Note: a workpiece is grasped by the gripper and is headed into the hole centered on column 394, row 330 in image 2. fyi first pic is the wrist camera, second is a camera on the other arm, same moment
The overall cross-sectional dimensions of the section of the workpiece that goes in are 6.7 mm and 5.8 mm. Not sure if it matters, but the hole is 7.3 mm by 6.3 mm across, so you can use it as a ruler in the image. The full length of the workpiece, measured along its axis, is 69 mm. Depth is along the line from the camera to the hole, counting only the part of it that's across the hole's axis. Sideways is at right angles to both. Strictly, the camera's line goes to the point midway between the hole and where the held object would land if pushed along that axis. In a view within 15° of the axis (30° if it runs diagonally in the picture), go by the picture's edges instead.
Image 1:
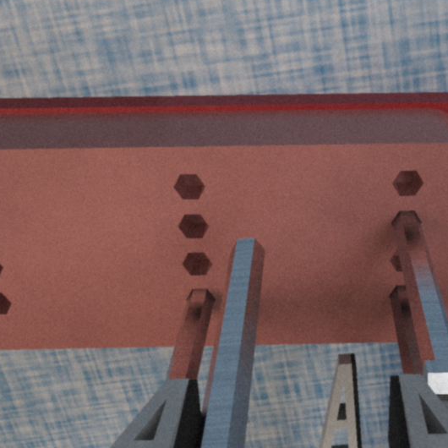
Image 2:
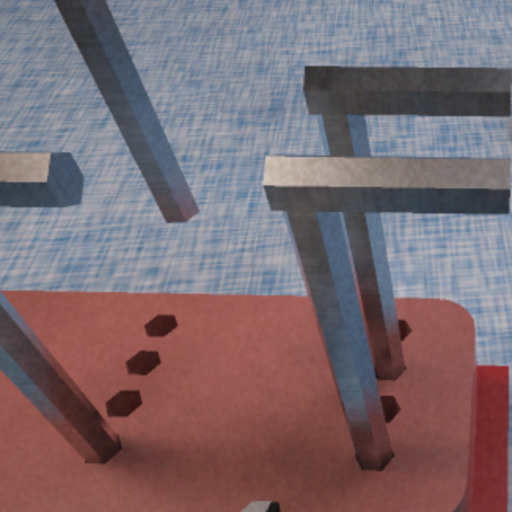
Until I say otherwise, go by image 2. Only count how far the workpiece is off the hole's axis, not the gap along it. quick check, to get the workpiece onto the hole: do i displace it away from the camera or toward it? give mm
toward the camera, 13.4 mm
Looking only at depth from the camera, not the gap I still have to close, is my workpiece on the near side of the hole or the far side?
It's on the far side.
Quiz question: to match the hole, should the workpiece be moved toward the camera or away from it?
Toward it
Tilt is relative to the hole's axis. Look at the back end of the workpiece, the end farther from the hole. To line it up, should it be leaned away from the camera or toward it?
Away
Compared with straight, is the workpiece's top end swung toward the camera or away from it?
The top end is swung toward the camera.
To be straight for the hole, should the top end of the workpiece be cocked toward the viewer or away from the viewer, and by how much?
Away from the viewer, 2°
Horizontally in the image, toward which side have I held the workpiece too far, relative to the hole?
The left.
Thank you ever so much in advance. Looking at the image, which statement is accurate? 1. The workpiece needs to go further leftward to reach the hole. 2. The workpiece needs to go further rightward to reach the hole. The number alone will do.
2
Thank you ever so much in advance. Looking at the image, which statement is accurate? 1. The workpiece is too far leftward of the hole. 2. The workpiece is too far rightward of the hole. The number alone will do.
1
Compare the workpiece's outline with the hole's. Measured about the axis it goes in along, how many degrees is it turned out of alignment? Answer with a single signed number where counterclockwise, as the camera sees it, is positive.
+4 degrees
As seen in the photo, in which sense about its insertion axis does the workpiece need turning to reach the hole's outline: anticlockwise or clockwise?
clockwise
